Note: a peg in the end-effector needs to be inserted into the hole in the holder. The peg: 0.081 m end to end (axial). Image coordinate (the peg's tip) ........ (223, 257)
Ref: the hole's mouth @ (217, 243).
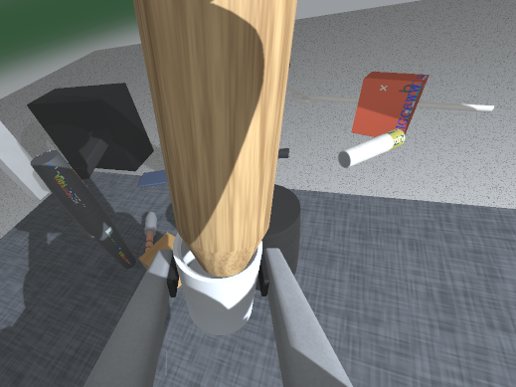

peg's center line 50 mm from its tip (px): (215, 8)
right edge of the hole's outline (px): (254, 242)
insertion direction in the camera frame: [0.02, 0.66, 0.75]
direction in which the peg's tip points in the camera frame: [0.04, 0.76, 0.65]
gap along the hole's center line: 8.5 mm
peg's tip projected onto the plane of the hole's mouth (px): (223, 274)
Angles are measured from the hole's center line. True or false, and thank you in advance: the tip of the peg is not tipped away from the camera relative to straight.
True
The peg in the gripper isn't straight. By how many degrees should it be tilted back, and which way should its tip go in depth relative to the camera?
8.4°, tip away from the camera
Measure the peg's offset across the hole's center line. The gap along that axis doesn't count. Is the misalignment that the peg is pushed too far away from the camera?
No
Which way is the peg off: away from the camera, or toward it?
toward
